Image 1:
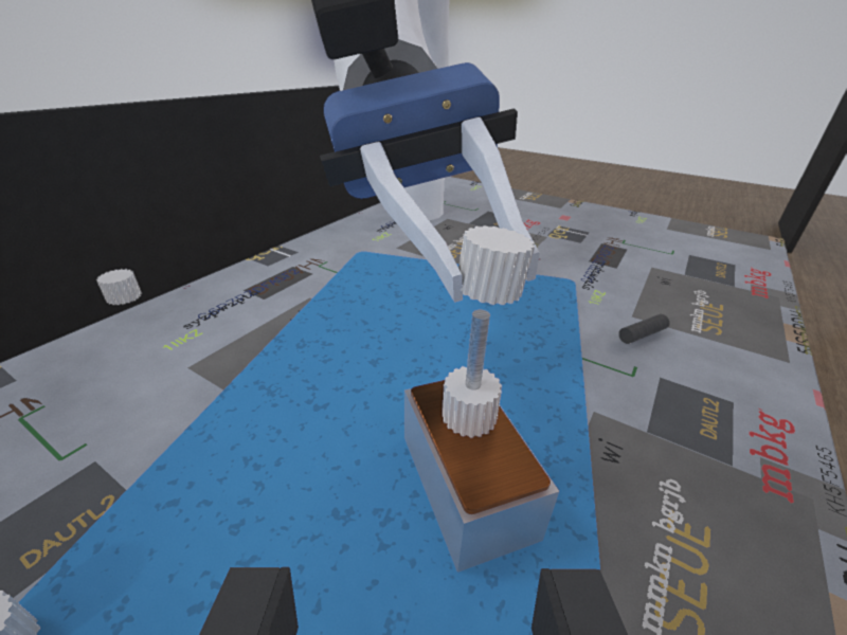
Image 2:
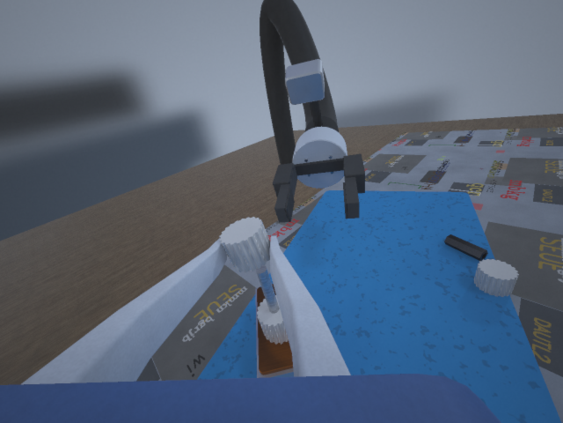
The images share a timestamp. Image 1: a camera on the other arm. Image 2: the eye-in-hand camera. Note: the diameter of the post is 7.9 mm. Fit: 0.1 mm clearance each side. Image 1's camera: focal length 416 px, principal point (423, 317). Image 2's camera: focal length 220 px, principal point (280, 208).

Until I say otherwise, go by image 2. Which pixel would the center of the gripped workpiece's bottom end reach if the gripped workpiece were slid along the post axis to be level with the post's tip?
(258, 270)
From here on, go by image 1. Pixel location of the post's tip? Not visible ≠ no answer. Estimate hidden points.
(481, 314)
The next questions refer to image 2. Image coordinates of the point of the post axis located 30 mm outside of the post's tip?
(249, 234)
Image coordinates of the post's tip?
(261, 269)
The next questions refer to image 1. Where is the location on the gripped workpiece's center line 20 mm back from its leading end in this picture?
(498, 244)
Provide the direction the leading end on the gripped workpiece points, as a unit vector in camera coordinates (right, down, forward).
[-0.11, 0.84, 0.53]
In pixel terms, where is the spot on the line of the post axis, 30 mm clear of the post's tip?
(488, 252)
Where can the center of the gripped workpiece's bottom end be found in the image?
(488, 287)
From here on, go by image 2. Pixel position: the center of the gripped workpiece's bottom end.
(253, 256)
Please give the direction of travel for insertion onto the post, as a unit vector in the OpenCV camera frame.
[0.21, 0.87, 0.45]
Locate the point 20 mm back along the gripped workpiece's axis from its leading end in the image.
(242, 232)
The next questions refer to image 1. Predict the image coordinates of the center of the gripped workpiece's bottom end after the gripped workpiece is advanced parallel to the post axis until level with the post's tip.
(485, 313)
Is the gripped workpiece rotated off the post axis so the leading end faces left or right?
left
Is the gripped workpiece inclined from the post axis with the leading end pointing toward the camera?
yes
